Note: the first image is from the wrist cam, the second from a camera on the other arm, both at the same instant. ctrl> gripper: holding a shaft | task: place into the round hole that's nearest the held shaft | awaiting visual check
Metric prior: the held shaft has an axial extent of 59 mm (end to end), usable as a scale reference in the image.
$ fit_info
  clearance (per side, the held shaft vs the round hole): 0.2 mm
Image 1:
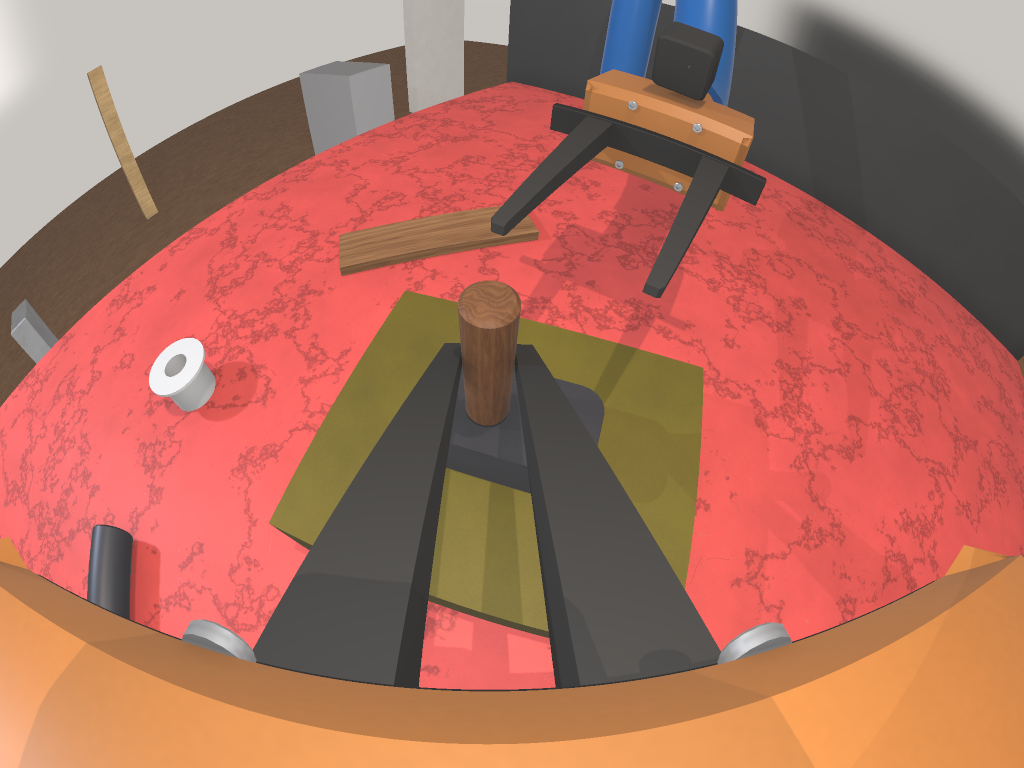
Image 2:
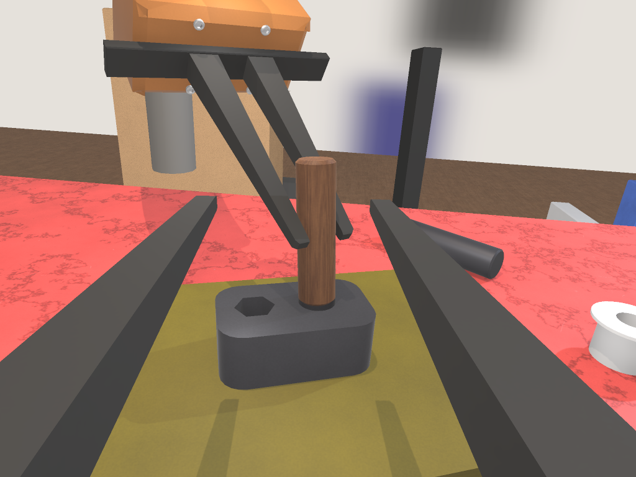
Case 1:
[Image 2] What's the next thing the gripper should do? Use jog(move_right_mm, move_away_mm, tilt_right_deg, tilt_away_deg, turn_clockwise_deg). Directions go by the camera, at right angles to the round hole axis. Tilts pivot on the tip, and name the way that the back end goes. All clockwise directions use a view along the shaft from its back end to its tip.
jog(0.1, -0.1, 4, -5, 0)
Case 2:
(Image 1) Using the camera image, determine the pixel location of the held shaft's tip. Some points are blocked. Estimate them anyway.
(487, 407)
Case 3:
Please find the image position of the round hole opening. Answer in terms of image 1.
(487, 408)
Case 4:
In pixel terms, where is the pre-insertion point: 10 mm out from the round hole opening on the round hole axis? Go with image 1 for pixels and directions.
(487, 392)
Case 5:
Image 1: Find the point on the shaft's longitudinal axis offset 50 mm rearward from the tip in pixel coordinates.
(489, 323)
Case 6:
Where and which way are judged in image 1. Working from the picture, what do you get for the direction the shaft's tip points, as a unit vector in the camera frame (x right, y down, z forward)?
[-0.06, 0.49, 0.87]
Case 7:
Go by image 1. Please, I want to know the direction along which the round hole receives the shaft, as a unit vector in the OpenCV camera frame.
[-0.05, 0.57, 0.82]
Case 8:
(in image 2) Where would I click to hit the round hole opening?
(316, 300)
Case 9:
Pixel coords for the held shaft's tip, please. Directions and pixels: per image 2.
(316, 298)
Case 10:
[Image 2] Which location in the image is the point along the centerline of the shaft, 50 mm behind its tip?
(316, 182)
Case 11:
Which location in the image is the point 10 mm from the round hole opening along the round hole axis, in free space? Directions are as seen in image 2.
(318, 280)
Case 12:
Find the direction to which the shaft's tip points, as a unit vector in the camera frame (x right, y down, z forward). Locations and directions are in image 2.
[0.01, 0.95, 0.31]
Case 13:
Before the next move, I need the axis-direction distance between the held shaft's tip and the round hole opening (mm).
0.8 mm
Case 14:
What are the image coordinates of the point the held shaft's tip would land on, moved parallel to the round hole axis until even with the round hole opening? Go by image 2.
(316, 300)
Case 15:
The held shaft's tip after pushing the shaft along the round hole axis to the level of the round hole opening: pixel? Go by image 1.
(487, 408)
